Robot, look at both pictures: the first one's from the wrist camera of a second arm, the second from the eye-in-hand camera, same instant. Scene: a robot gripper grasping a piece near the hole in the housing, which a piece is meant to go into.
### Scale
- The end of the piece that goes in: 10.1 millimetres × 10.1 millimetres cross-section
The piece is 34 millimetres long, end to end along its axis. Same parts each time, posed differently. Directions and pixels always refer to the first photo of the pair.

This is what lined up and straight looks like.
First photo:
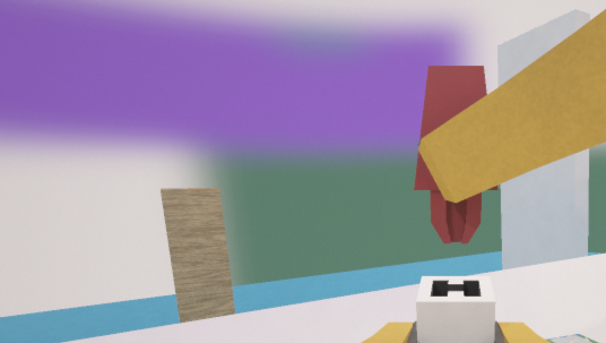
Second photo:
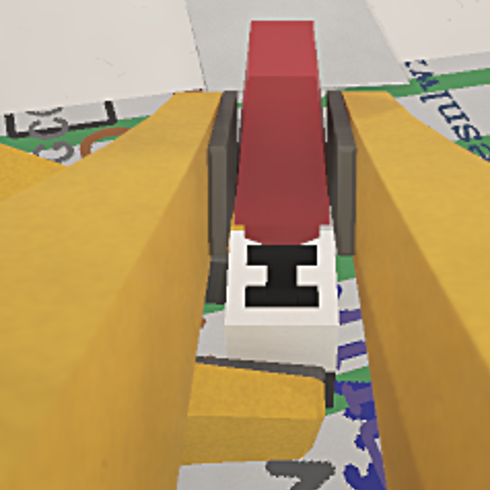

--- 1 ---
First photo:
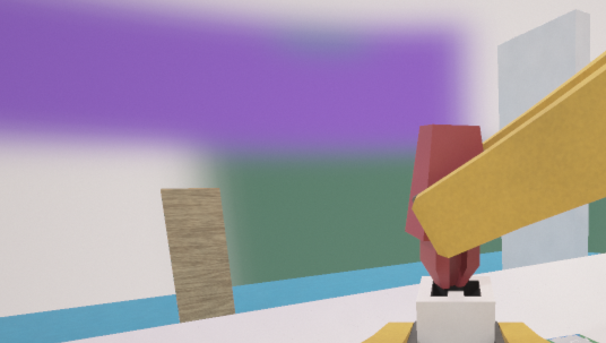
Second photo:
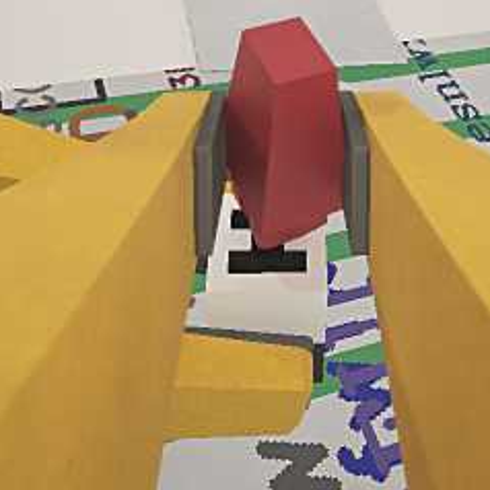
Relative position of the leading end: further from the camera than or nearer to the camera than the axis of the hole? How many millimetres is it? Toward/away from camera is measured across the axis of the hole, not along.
Further, 1 mm
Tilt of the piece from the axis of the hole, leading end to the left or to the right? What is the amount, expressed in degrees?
0°
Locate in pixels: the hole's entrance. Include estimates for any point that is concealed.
[455, 287]
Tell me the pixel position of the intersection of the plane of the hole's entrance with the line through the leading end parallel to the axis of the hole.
[449, 285]

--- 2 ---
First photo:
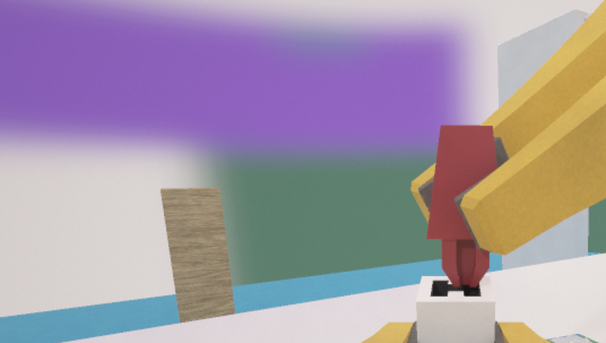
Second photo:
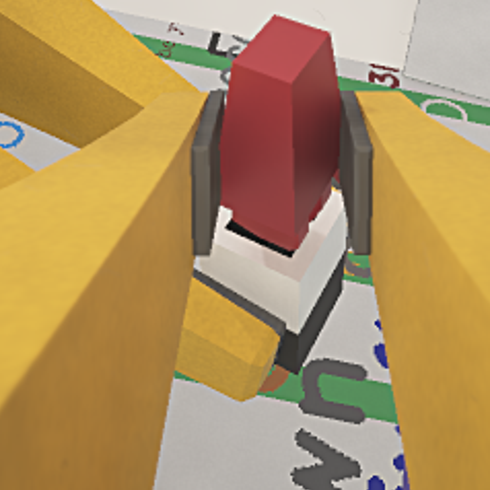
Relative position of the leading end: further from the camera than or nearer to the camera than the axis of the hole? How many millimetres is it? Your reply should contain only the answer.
Further, 2 mm
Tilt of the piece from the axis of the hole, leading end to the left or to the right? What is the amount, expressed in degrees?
0°
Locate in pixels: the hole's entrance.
[455, 287]
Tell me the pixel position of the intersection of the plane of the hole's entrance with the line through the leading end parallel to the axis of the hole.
[464, 284]

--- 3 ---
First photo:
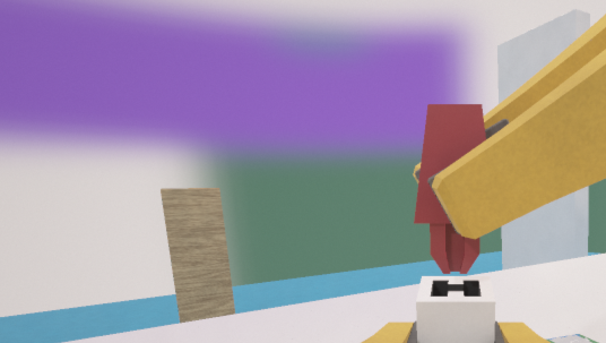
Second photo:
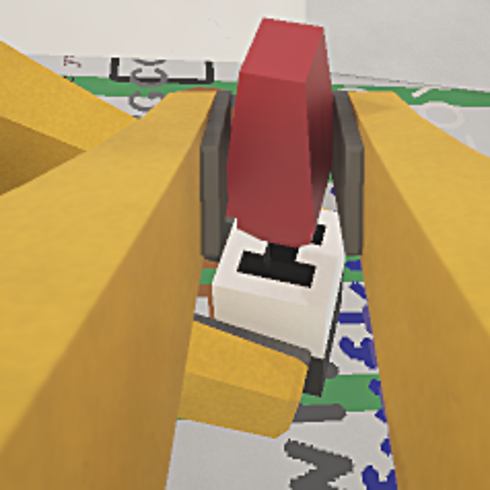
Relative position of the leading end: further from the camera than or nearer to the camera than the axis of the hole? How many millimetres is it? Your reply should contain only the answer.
0 mm
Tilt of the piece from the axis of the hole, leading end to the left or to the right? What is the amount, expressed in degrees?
0°
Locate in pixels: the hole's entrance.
[455, 287]
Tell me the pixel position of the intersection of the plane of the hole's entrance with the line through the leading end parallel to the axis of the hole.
[455, 287]

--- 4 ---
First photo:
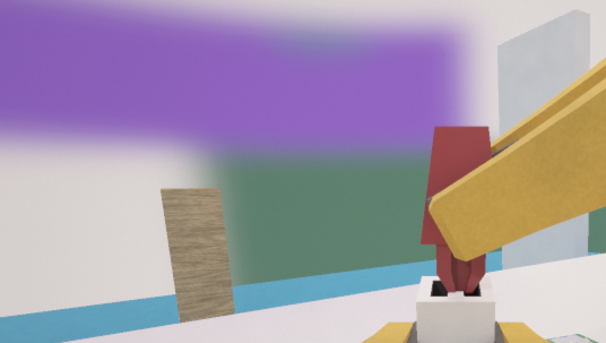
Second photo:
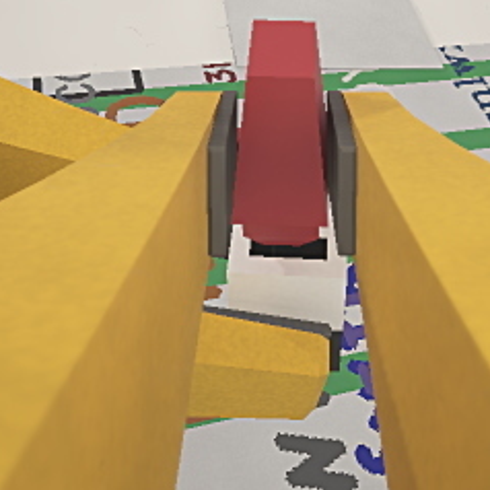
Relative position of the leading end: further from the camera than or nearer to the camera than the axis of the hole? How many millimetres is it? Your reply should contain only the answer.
Nearer, 1 mm
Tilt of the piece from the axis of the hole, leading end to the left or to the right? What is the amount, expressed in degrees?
0°
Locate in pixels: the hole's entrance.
[455, 287]
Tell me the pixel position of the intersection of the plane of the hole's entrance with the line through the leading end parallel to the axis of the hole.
[460, 289]

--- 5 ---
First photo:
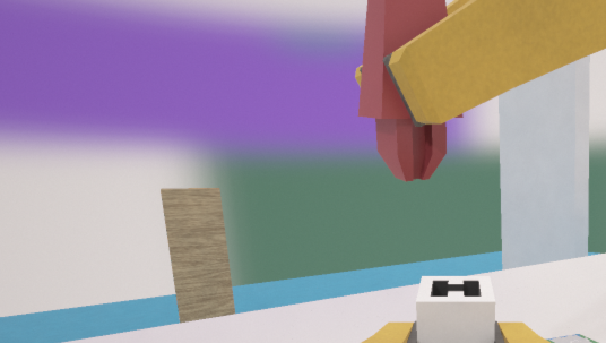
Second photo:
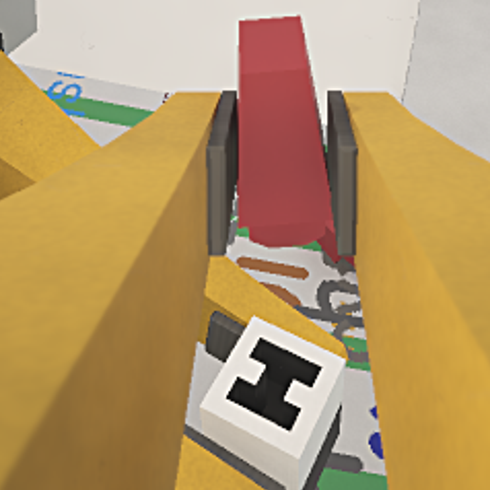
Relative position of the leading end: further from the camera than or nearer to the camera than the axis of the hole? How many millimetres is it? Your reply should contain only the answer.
Nearer, 2 mm
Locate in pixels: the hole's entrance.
[455, 287]
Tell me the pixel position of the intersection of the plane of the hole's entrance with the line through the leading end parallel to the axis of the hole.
[415, 291]
